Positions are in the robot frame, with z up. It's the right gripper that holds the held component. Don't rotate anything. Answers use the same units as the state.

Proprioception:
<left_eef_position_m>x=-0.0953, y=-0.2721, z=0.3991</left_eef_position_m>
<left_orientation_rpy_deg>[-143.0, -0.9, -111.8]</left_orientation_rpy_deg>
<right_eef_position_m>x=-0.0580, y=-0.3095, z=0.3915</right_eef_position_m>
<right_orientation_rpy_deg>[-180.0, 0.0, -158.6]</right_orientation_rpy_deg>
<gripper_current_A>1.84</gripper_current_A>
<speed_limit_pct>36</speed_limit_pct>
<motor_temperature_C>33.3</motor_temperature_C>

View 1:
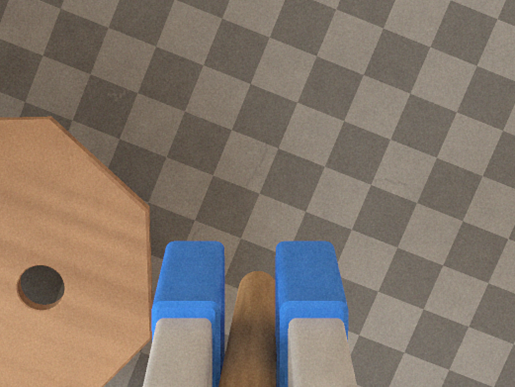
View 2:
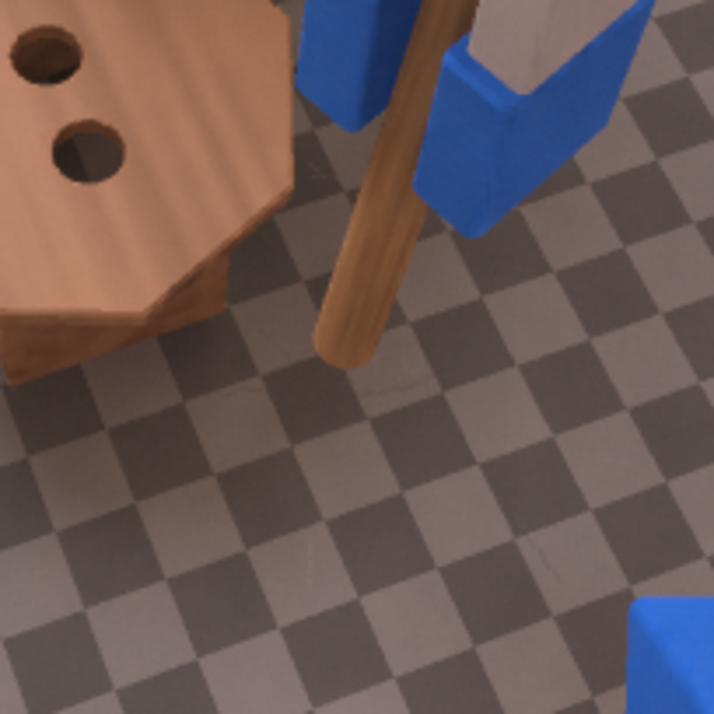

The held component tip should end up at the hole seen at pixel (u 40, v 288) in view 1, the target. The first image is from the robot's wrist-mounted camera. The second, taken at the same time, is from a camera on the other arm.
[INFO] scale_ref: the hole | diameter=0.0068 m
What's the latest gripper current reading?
1.84 A
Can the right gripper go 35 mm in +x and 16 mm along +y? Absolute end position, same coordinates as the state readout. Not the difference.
x=-0.0230, y=-0.2935, z=0.3915
